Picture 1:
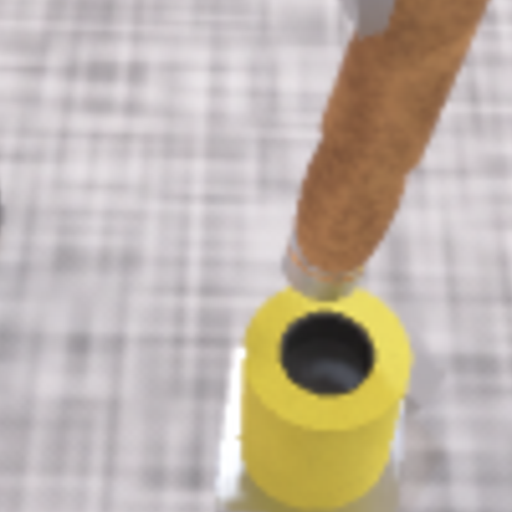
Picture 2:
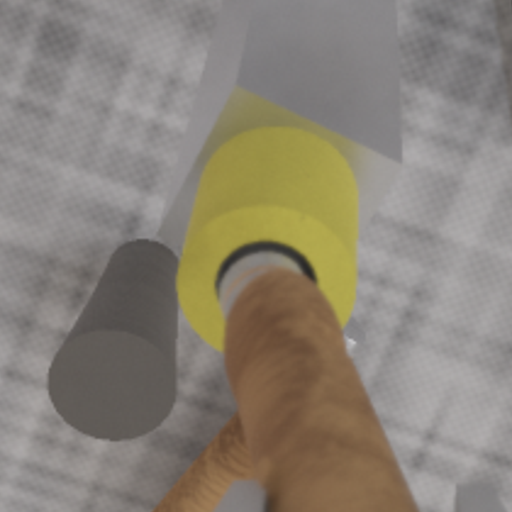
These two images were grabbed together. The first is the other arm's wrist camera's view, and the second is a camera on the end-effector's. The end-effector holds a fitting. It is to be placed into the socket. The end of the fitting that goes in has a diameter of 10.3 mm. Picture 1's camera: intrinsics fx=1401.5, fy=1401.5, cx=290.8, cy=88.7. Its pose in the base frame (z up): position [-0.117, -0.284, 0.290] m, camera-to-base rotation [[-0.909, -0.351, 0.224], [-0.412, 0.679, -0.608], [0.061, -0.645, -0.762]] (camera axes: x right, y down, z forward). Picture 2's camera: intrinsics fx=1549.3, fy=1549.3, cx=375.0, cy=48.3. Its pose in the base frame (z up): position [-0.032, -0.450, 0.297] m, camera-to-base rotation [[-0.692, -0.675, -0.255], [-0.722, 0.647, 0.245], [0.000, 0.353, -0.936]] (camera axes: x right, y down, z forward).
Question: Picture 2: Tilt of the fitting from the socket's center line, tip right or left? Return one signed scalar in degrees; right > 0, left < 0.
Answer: -12
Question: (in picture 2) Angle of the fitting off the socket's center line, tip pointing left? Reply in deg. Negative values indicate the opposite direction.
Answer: 12
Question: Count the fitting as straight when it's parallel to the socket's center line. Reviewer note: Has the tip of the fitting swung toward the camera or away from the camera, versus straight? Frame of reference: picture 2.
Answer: The tip has swung 6° away from the camera.
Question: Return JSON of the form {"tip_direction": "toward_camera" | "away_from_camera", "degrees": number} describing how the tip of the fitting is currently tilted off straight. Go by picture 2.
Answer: {"tip_direction": "away_from_camera", "degrees": 6}
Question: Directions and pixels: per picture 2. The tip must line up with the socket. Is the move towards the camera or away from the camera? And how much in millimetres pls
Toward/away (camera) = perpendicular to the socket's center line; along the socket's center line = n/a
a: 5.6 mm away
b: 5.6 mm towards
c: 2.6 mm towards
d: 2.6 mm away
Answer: a
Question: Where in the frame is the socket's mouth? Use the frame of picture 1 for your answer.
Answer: (327, 352)
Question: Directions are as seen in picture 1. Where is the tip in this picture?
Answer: (319, 272)
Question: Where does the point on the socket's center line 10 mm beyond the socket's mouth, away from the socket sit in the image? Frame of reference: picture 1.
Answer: (333, 313)
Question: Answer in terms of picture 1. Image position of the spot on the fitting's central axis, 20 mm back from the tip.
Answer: (361, 164)
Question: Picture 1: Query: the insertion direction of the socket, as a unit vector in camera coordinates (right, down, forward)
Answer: [-0.06, 0.64, 0.76]
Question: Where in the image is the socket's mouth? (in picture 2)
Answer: (266, 286)
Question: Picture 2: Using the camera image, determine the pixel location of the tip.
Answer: (262, 291)
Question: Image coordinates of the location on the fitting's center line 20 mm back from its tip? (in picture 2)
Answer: (291, 372)
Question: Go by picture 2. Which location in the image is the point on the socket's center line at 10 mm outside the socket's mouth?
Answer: (261, 328)
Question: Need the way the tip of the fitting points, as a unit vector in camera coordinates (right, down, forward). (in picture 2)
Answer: [-0.22, -0.28, 0.93]
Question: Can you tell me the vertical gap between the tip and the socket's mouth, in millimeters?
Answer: 11.0
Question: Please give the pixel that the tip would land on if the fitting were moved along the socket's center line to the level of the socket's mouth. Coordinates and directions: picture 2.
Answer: (268, 246)
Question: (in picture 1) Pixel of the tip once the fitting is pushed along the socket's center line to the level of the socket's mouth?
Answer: (313, 317)
